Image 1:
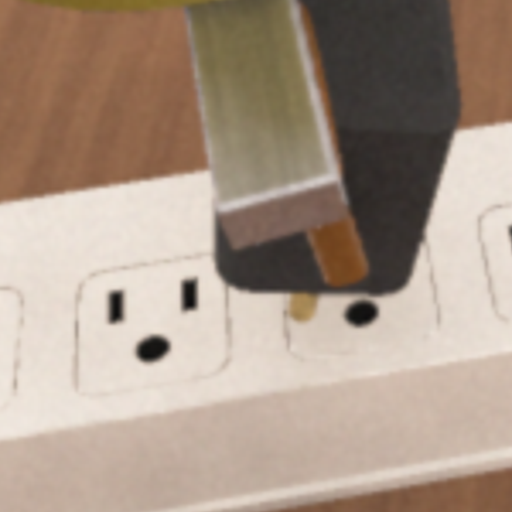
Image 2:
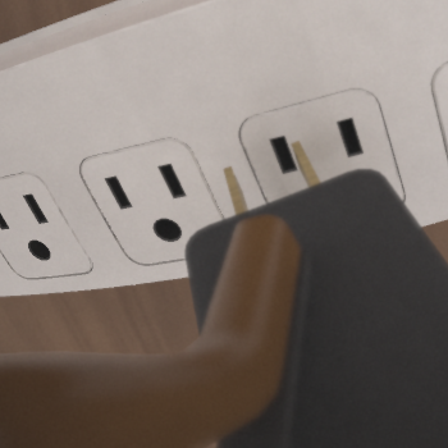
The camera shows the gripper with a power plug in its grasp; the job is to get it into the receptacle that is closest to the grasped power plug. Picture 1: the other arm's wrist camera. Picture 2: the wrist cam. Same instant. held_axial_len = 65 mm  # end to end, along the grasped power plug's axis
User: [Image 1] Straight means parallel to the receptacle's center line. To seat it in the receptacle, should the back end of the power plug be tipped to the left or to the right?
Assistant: left
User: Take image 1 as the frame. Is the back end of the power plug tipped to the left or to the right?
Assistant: right
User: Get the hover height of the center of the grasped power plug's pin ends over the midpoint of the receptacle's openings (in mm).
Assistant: 3
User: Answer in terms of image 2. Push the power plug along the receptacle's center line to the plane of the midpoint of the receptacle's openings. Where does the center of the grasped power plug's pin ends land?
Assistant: (275, 178)
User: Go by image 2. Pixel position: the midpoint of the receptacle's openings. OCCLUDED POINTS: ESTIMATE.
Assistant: (324, 169)
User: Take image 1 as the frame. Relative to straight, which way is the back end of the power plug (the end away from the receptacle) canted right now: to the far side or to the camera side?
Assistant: Camera side
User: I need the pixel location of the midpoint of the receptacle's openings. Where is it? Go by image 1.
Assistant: (358, 287)
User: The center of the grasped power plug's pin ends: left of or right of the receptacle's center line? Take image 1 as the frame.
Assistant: Left
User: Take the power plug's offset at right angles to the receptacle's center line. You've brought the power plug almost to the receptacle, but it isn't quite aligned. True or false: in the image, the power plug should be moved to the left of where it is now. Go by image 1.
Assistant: False
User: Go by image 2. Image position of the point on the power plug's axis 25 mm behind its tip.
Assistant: (314, 286)
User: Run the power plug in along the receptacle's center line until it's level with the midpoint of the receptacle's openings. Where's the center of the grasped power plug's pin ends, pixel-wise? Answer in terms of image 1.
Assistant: (303, 294)
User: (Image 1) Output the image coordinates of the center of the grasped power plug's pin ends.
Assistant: (300, 283)
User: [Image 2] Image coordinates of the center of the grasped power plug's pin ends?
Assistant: (273, 187)
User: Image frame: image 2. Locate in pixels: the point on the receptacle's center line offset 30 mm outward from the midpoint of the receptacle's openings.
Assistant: (326, 280)
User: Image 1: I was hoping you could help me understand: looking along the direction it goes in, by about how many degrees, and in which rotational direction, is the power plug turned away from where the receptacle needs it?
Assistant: 2° clockwise
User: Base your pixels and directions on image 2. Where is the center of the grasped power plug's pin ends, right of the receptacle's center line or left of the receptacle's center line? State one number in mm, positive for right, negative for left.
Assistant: -9
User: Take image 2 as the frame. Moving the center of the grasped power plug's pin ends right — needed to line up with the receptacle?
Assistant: Yes
